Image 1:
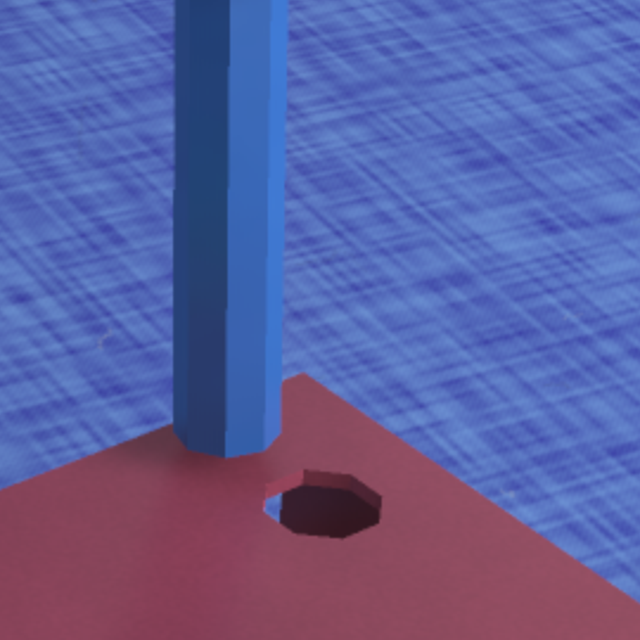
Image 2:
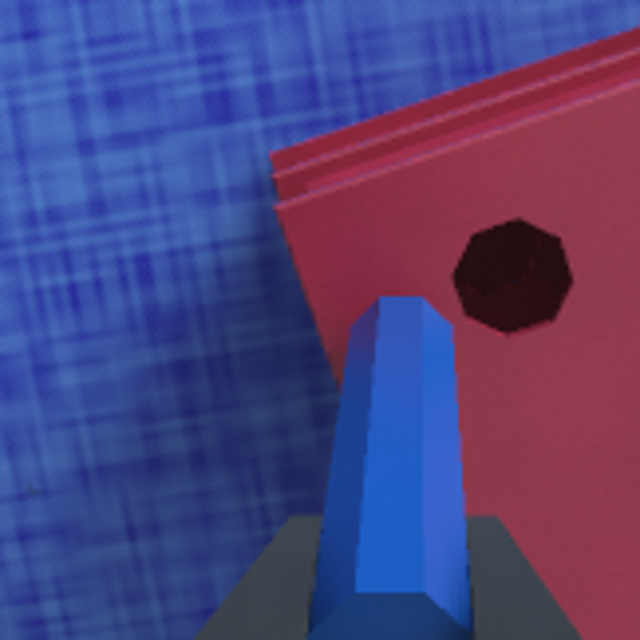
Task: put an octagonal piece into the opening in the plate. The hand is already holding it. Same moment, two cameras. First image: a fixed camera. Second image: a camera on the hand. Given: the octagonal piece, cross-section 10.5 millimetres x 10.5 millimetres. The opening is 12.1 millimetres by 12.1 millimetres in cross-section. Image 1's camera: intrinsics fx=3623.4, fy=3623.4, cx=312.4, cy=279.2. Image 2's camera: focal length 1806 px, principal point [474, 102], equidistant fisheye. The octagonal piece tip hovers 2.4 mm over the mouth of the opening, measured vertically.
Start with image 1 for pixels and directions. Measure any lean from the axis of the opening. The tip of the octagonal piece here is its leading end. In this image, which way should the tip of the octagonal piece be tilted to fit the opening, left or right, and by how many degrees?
Left, 3 degrees

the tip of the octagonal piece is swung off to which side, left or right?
right

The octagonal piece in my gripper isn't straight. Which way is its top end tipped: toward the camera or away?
Away from the camera.

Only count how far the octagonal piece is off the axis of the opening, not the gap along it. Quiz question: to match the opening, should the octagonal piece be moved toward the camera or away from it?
Toward it

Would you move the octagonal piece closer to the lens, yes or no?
Yes

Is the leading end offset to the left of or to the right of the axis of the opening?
left

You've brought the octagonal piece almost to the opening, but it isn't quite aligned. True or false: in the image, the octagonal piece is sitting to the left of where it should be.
True
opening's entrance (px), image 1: [323, 503]
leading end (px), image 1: [226, 432]
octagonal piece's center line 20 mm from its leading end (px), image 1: [228, 261]
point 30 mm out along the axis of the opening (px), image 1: [346, 254]
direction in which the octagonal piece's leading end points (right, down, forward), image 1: [-0.02, 0.90, 0.44]
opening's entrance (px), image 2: [513, 279]
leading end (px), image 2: [401, 345]
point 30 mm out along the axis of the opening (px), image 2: [561, 350]
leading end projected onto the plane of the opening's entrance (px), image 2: [399, 340]
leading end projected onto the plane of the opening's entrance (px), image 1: [225, 451]
